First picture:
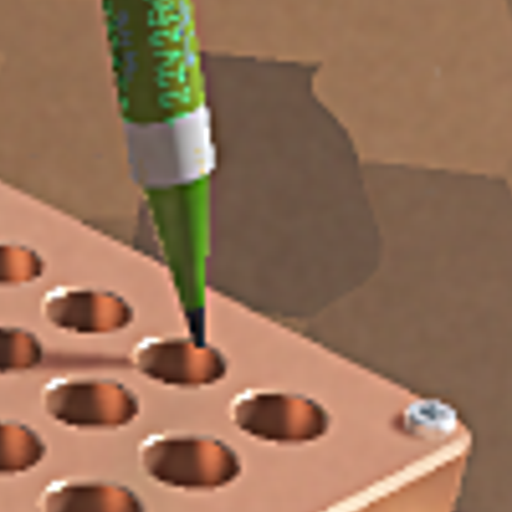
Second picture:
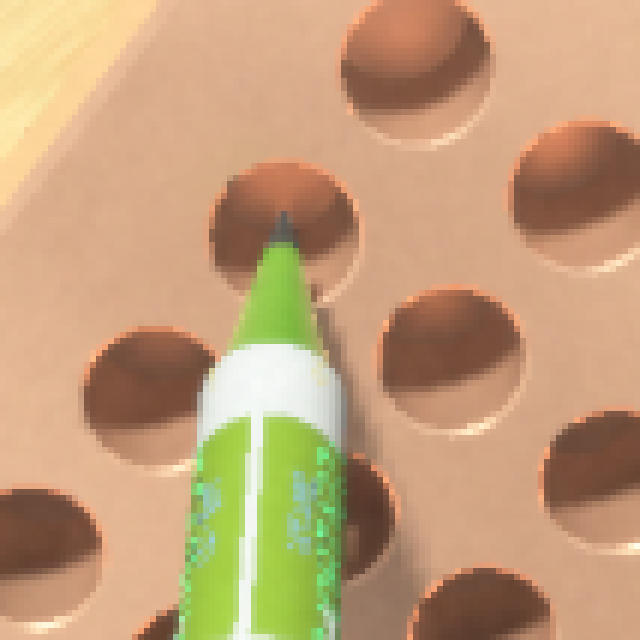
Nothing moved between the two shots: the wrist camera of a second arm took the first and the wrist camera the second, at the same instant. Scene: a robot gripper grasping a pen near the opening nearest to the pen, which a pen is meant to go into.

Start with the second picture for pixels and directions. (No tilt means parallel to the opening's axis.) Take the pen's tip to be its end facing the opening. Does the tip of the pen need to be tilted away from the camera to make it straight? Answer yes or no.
yes
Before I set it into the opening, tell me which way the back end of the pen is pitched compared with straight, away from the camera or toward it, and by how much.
Away from the camera by 16°
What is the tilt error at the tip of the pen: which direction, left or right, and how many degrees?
Right, 6°
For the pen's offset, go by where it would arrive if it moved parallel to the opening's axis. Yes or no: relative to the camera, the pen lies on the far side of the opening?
No
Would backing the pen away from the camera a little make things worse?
No
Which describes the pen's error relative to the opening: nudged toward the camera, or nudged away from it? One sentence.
It's nudged toward the camera.
